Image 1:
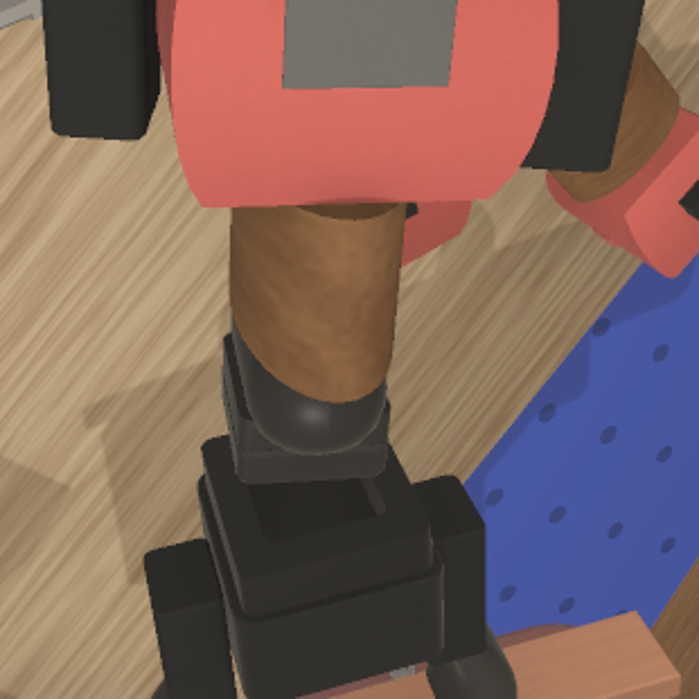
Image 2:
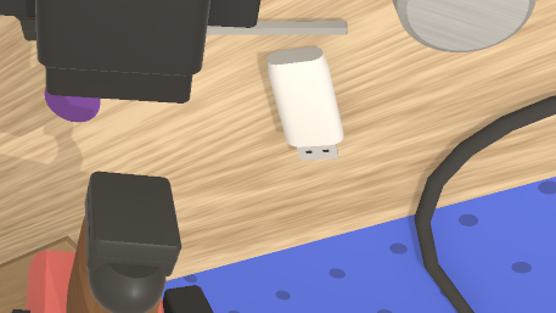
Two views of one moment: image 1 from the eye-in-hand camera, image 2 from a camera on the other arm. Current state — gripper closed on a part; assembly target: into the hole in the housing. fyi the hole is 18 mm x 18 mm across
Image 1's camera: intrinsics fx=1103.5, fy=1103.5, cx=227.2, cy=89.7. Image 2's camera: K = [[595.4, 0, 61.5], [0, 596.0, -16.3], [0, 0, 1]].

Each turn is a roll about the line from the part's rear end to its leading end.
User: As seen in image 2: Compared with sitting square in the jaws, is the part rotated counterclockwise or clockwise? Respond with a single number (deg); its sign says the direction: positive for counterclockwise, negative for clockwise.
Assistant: -13

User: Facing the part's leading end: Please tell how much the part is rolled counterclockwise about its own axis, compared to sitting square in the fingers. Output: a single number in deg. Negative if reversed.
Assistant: -13
